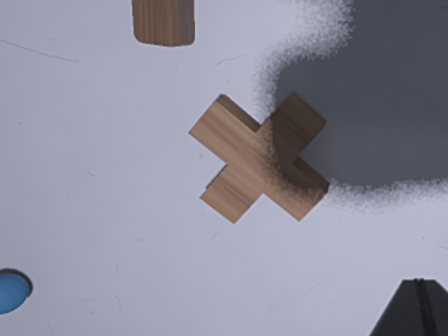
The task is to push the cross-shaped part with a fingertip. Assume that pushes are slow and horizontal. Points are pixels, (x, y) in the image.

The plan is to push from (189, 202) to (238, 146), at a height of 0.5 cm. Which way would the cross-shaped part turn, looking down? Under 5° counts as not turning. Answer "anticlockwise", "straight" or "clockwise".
clockwise
